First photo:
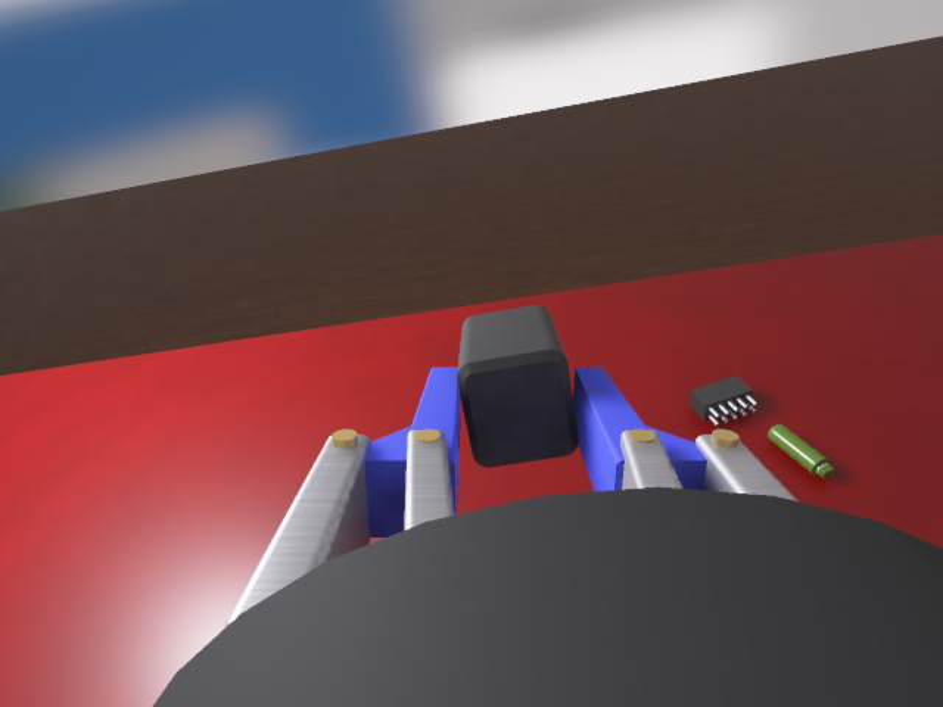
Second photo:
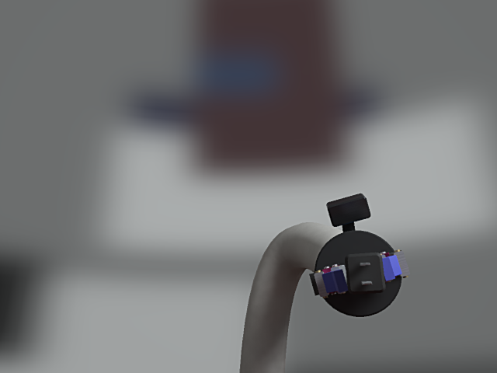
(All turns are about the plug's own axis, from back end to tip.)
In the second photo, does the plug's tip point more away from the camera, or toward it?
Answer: Toward
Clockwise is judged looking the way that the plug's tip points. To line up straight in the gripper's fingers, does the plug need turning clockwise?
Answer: Yes
